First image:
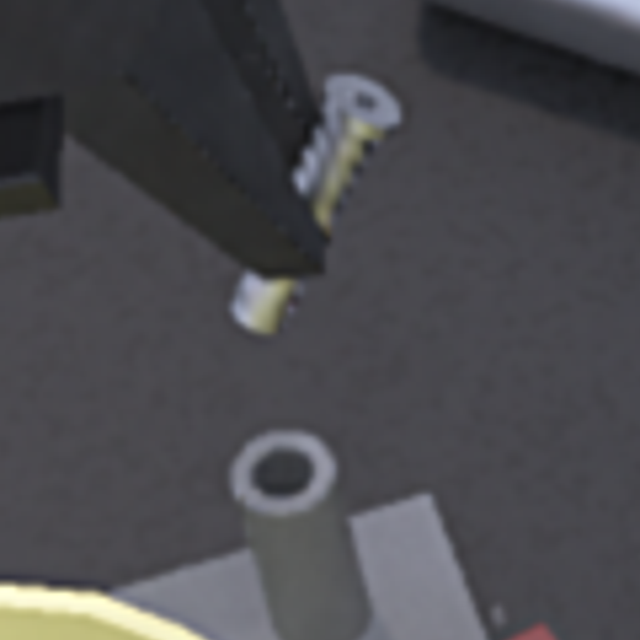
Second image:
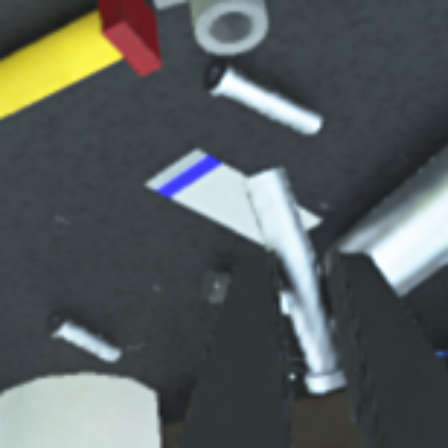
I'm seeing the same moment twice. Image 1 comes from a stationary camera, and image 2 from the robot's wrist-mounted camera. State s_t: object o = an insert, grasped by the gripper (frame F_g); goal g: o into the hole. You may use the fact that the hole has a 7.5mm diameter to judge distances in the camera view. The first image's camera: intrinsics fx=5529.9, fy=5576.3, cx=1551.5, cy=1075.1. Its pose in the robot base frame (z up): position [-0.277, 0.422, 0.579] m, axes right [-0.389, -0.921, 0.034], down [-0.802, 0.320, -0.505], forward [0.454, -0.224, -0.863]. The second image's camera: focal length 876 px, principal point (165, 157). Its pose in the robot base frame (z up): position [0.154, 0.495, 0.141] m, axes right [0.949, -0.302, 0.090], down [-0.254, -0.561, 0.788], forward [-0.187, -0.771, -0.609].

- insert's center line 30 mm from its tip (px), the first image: (355, 114)
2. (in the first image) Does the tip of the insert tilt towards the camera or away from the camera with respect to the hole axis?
towards
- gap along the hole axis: 29 mm
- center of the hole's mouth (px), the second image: (232, 29)
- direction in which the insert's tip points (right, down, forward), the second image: [-0.33, -0.94, 0.10]
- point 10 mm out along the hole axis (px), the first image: (269, 420)
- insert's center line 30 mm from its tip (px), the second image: (332, 367)
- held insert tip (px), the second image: (262, 174)
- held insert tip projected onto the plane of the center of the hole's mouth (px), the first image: (298, 466)
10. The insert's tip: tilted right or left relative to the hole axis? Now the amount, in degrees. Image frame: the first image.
left, 33°
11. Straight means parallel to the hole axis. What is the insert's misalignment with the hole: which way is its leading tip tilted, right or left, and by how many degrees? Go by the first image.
Left, 33 degrees
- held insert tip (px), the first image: (258, 314)
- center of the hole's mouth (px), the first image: (282, 471)
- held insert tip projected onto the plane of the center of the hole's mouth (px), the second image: (235, 37)
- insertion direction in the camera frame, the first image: [-0.03, 0.50, 0.86]
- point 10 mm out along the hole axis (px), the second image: (240, 72)
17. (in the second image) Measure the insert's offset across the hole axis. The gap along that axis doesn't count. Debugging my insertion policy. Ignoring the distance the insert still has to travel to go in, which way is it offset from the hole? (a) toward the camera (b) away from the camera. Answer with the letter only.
b
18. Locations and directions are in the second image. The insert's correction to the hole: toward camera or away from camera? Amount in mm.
Toward camera, 2 mm.
